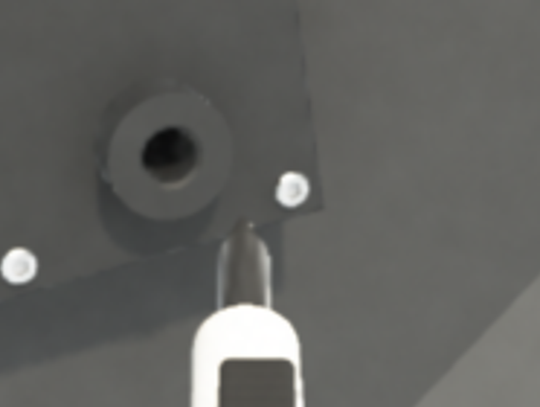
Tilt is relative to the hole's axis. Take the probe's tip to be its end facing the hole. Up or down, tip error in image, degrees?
Up 10°
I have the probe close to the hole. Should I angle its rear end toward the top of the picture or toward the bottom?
Top
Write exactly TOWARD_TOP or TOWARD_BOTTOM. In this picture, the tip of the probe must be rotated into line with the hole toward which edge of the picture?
TOWARD_BOTTOM
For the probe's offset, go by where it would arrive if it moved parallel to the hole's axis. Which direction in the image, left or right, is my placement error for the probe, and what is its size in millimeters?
Left, 1 mm
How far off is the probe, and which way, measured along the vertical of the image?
3 mm toward the top
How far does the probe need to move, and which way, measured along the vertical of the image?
3 mm toward the bottom
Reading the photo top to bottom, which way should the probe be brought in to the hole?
Toward the bottom
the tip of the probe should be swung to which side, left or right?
left
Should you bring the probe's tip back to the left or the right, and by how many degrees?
The left, 18°
